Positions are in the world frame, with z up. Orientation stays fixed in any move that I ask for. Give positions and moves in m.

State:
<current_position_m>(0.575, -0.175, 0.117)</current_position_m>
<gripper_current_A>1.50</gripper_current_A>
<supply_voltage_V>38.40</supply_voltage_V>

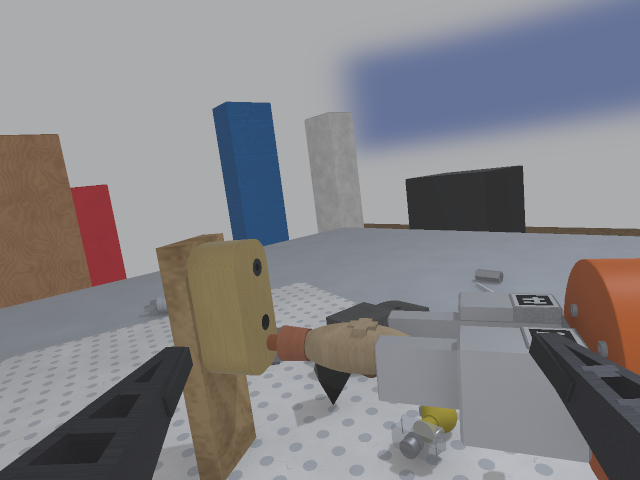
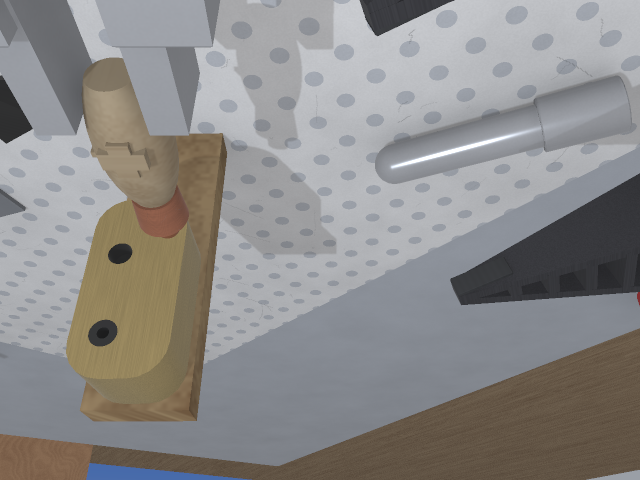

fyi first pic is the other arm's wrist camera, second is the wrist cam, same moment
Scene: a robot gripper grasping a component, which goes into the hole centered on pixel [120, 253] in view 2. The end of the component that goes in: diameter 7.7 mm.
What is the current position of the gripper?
(0.575, -0.175, 0.117)
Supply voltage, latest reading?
38.40 V
